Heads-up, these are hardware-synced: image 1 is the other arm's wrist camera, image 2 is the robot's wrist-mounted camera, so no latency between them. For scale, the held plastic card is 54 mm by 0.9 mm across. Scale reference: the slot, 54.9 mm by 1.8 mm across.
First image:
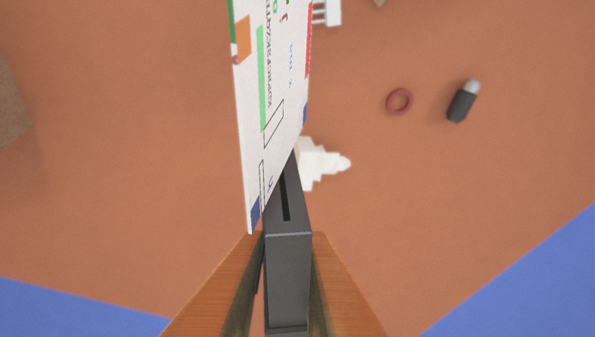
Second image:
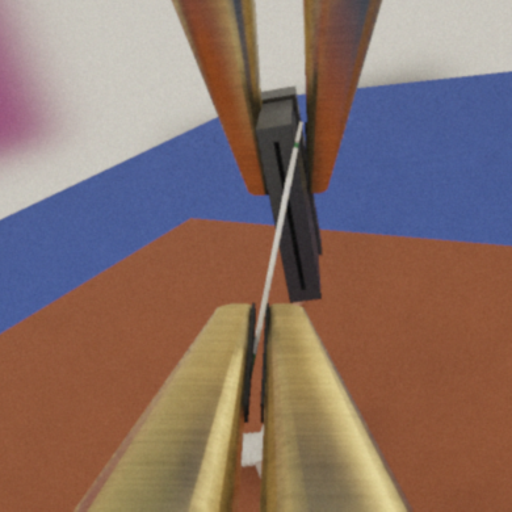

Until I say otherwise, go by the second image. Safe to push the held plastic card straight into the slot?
No. Swing the held plastic card's tail end 2° to the right and 8° further from the camera, pivoting on its tip. Turn it 21° anticlockwise, as seen from its tail end. Shift the held plastic card 2.1 mm to the right and 7.5 mm further from the camera. Then push it straight in.
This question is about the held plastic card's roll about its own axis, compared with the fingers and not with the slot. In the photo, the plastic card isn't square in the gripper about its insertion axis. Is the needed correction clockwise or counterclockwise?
Counterclockwise
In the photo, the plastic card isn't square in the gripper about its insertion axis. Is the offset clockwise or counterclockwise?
Clockwise
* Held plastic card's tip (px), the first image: [283, 165]
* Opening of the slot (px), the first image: [280, 166]
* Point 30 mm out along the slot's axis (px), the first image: [278, 71]
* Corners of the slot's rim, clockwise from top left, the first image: [273, 132], [278, 131], [290, 219], [283, 219]
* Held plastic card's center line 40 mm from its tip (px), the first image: [284, 20]
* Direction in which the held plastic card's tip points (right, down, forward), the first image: [-0.04, 0.78, 0.63]
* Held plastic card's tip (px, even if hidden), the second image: [284, 204]
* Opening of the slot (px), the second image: [290, 219]
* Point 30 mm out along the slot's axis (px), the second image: [289, 262]
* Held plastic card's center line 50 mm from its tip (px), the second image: [274, 255]
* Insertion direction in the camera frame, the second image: [0.05, -0.37, 0.93]
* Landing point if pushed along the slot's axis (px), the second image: [285, 198]
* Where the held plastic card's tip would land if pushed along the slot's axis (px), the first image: [283, 178]
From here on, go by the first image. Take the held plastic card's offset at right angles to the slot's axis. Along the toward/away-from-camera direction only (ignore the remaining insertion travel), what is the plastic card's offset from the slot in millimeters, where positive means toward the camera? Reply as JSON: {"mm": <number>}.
{"mm": 7.7}
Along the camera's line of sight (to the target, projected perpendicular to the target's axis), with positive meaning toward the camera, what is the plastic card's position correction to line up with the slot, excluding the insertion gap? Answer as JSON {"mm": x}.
{"mm": -7.7}
